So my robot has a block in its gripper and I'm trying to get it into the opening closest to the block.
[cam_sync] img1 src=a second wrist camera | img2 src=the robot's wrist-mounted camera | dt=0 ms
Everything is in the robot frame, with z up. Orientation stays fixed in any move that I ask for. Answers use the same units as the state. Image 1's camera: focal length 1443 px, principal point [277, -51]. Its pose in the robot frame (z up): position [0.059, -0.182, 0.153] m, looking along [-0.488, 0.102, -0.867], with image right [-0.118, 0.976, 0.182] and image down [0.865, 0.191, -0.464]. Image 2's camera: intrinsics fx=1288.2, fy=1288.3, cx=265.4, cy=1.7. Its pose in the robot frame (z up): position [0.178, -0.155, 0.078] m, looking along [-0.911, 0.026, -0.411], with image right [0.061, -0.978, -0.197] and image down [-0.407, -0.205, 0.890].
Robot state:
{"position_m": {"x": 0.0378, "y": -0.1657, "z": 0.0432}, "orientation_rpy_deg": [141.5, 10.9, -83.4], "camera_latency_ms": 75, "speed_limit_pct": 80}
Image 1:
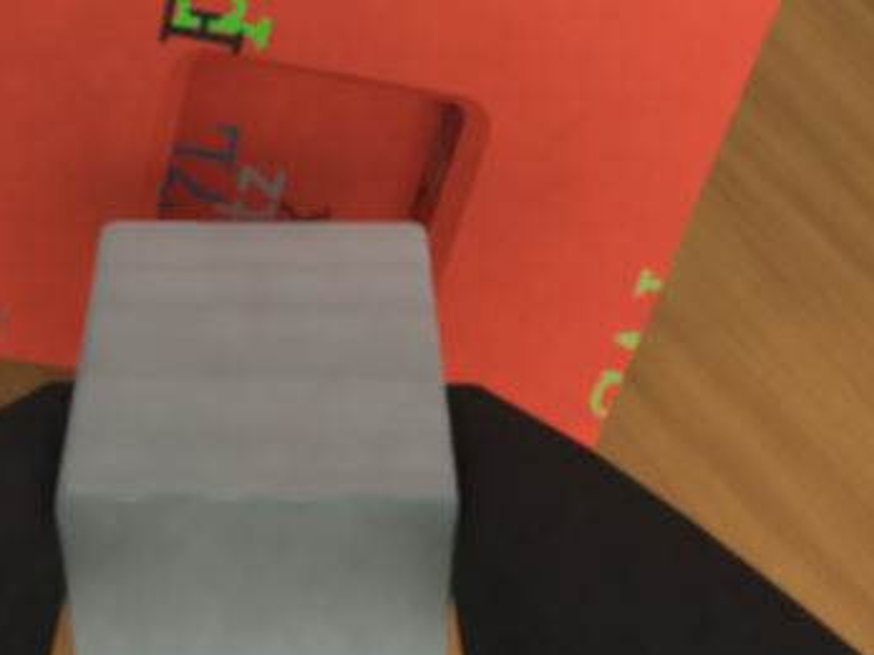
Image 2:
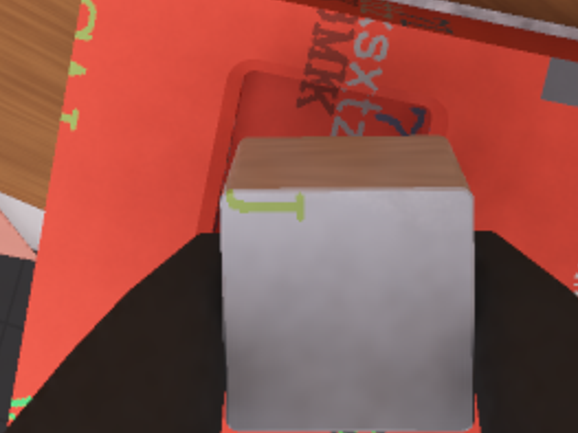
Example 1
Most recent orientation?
[141.5, 10.9, -83.4]
